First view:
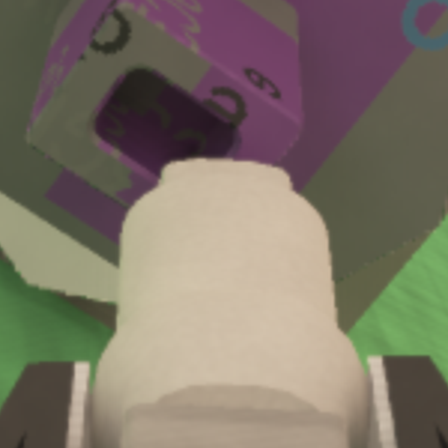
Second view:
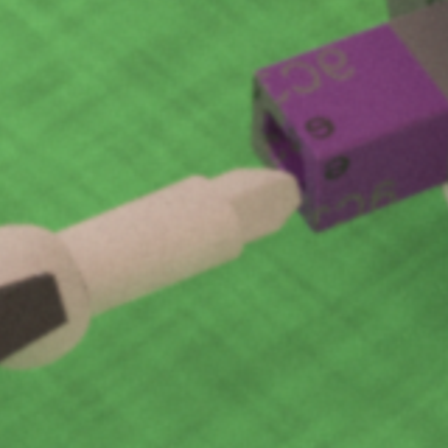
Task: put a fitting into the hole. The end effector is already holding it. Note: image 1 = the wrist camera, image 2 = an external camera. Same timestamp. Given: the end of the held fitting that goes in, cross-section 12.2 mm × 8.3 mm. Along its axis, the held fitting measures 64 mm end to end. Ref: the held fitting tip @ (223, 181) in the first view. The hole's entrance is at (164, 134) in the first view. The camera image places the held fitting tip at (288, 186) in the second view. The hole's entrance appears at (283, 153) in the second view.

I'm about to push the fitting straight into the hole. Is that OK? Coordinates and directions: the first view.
No. Roll the fitting 32.0° clockwise, as seen from its tail end. Shift the fitting 6.1 mm left and 3.3 mm closer to the camera. Then push it straight in.
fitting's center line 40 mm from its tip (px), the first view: (228, 383)
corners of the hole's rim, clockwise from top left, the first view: (135, 63), (242, 136), (191, 201), (86, 131)
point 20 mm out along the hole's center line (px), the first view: (155, 217)
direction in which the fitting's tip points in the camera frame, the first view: [-0.02, -0.50, 0.86]
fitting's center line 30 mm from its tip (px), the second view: (116, 257)
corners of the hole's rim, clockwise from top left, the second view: (265, 107), (303, 159), (302, 198), (263, 146)
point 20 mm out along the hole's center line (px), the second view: (169, 196)
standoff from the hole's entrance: 2.8 mm
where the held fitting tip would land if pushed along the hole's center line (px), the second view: (304, 180)
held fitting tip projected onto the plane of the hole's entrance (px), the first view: (223, 170)
